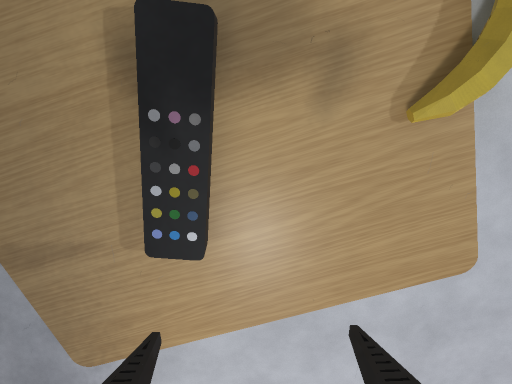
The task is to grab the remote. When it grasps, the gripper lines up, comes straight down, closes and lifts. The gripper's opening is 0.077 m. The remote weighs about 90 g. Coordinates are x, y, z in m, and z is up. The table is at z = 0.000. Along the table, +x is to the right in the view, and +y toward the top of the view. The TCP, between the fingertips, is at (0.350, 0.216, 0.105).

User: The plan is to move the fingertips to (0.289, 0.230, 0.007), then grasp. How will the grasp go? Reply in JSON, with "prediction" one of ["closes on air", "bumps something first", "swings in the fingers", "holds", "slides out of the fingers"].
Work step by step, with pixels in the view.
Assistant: Open fingertips: (111, 208) and (220, 205)
Their height above the table: 0.007 m
Way in: clear.
The fingers overlap it by 0.010 m from their tips.
Width at the pads: 0.044 m
Once gripped, the pads press on it about 10° from head-on.
Weight: about 90 g
Center of mass: (177, 147), 0.043 m horizontally from the middle of where it's gripped
The pads can hold that.
Answer: {"prediction": "holds"}
